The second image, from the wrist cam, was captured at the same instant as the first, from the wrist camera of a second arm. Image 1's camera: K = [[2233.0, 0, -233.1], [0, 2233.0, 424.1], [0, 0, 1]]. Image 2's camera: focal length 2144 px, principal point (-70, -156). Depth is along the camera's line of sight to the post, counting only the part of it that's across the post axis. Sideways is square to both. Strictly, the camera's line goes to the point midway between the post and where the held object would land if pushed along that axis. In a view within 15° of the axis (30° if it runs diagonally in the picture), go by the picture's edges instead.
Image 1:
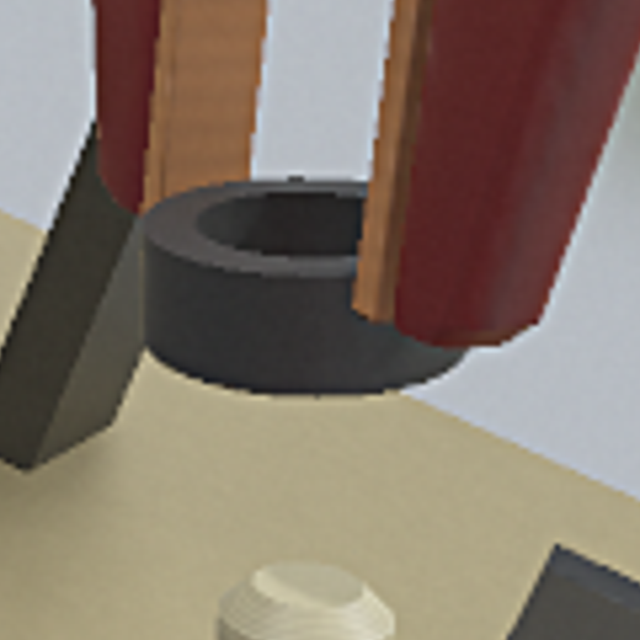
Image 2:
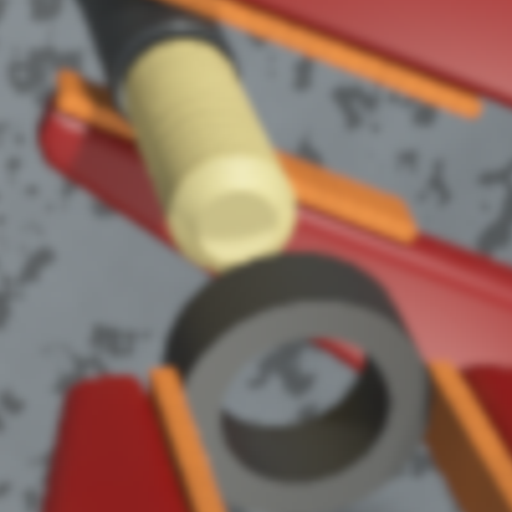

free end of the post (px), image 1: (308, 584)
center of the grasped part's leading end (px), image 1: (301, 340)
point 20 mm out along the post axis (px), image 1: (336, 278)
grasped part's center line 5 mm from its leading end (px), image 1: (305, 260)
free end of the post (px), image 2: (237, 225)
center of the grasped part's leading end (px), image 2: (282, 354)
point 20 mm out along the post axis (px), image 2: (293, 353)
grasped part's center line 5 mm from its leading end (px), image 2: (298, 393)
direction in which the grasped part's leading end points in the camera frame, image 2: [-0.08, -0.36, 0.93]
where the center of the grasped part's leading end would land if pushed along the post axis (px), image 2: (238, 249)
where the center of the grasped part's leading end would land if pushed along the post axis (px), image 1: (279, 591)

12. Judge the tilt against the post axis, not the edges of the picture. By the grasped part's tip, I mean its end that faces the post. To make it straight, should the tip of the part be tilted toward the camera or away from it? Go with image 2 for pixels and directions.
The tip should be tilted 2.8° away from the camera.

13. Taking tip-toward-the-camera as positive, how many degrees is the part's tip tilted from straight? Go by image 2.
2.8 degrees

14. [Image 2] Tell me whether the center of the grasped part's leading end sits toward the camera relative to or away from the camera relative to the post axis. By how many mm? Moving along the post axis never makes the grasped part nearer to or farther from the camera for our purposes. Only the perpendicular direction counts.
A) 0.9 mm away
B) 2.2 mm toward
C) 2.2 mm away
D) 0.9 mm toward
C

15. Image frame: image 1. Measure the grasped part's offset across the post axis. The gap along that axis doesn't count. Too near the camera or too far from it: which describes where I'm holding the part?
Too near the camera.

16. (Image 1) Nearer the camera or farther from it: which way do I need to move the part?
Farther from it.
